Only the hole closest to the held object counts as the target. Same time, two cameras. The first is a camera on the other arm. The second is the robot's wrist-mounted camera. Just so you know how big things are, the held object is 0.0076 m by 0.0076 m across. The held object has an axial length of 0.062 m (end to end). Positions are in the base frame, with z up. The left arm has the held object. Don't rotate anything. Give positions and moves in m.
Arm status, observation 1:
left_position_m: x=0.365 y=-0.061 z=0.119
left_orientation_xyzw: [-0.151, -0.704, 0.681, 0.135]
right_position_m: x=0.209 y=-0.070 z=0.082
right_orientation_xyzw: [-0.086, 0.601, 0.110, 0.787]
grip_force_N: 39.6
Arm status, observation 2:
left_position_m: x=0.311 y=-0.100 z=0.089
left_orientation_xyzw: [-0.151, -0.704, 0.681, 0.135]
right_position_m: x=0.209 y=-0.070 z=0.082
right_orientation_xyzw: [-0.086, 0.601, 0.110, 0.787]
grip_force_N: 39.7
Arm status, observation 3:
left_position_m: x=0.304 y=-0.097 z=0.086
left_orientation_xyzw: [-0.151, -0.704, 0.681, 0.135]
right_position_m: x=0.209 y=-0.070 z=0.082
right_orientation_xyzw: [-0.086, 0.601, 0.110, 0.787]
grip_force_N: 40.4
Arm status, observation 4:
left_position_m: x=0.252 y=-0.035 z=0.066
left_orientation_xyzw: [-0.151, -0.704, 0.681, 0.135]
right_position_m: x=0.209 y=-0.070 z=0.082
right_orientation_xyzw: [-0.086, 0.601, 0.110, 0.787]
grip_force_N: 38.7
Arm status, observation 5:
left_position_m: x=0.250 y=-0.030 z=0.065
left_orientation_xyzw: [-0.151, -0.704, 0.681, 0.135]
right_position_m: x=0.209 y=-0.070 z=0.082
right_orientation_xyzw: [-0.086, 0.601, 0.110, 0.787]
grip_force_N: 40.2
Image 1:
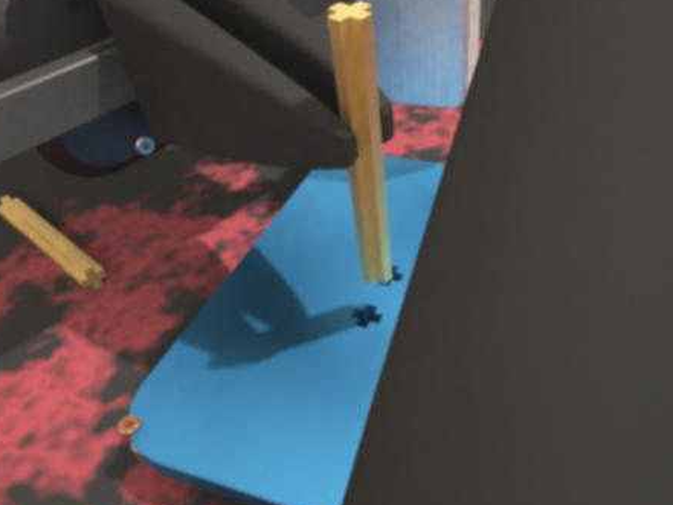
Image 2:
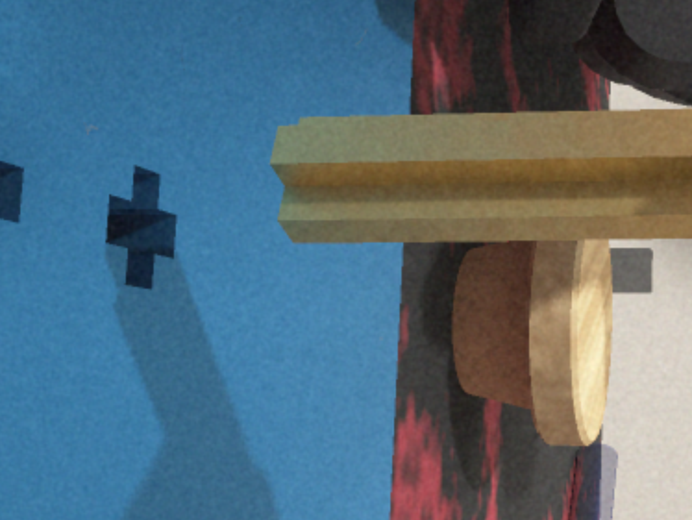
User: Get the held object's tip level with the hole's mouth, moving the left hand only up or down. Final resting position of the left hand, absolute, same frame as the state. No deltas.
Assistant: x=0.250 y=-0.030 z=0.053
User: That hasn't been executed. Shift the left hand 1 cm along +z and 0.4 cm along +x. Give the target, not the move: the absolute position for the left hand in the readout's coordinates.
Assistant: x=0.254 y=-0.030 z=0.075
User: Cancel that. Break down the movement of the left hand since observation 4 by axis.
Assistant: x=-0.002 y=0.005 z=-0.001
